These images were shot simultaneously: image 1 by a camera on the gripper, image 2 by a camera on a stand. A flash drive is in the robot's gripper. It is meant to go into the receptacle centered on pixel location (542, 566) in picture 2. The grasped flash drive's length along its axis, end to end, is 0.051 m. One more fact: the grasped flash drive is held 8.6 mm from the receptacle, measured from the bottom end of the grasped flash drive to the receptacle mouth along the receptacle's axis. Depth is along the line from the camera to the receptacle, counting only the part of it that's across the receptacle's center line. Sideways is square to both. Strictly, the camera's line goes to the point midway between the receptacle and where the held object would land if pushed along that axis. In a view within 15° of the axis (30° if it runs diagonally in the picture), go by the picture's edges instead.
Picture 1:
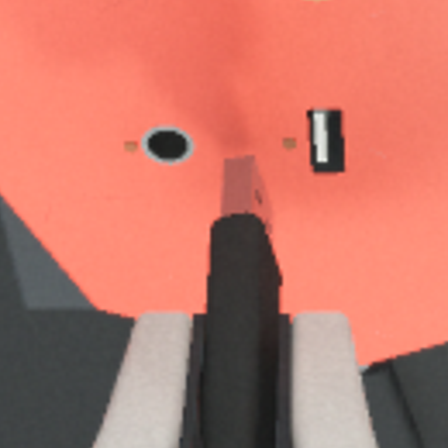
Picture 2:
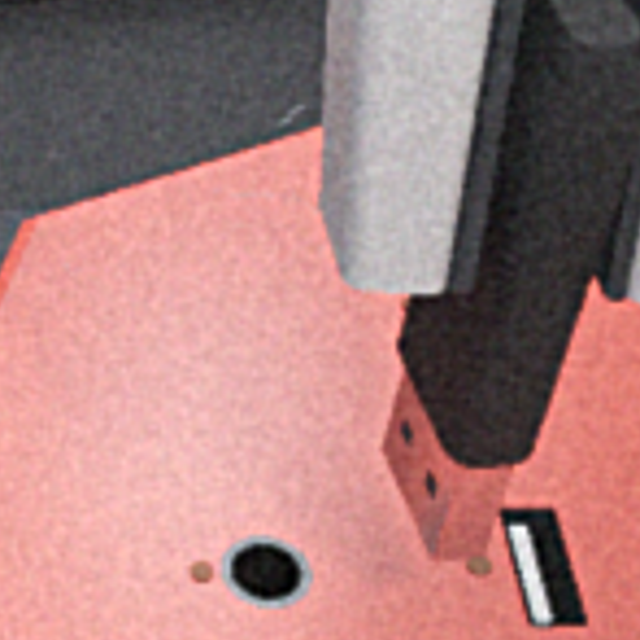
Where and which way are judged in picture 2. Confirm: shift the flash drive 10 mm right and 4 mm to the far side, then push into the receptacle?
Not yet. Turn the flash drive 10° clockwise, as seen from its back end. Then make that move, and guide it straight in.
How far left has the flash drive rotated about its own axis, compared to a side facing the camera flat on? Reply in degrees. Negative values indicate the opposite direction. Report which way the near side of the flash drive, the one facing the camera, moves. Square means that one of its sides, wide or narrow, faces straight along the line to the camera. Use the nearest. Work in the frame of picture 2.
-33
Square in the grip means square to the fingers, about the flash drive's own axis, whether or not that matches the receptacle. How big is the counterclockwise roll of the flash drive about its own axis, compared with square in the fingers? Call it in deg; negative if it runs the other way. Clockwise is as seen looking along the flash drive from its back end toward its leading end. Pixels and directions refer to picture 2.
13
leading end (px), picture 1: [248, 186]
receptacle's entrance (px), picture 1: [326, 141]
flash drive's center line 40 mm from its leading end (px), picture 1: [240, 416]
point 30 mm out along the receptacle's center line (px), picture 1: [321, 299]
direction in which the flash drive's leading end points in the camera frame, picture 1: [0.00, -0.70, 0.71]
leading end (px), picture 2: [431, 502]
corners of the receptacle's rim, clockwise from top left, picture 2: [496, 507], [555, 506], [590, 627], [529, 628]
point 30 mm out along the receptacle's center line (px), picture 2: [621, 307]
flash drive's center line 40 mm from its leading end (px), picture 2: [546, 124]
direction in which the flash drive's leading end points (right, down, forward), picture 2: [-0.07, 0.72, 0.69]
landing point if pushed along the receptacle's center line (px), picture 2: [414, 571]
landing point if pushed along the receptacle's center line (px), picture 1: [252, 144]
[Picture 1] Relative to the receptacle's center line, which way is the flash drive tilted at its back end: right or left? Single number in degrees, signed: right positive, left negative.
2
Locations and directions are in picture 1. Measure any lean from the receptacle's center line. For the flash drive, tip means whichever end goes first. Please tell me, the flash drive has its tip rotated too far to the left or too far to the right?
Too far to the left.
